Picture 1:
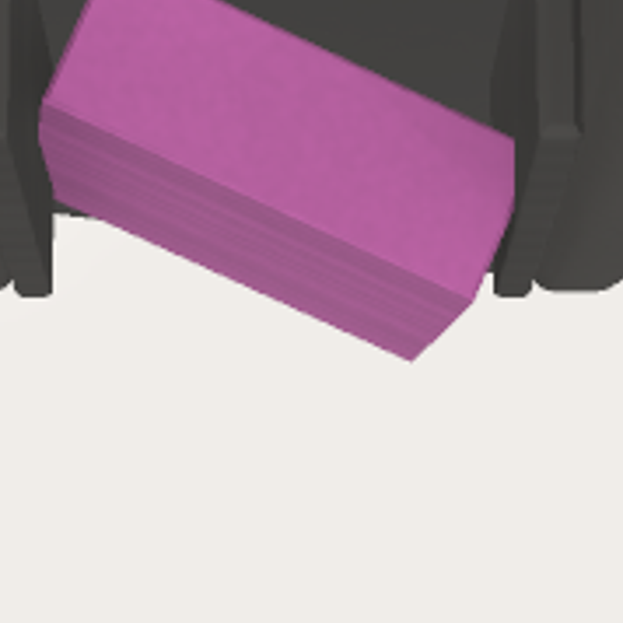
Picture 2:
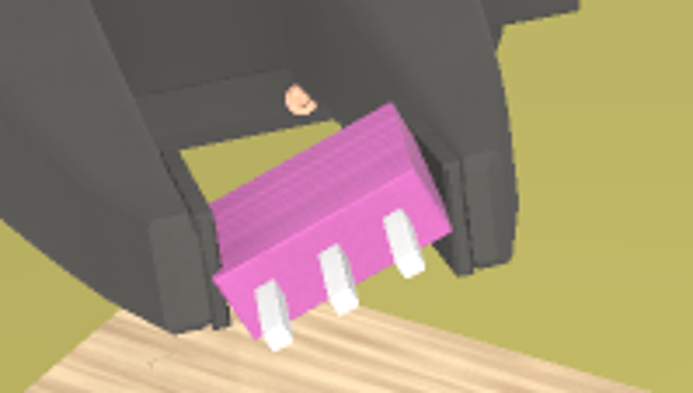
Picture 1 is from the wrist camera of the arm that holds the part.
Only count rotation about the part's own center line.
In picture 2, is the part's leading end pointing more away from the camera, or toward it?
Toward
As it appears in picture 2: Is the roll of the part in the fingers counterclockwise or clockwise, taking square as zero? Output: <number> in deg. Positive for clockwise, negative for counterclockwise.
-23
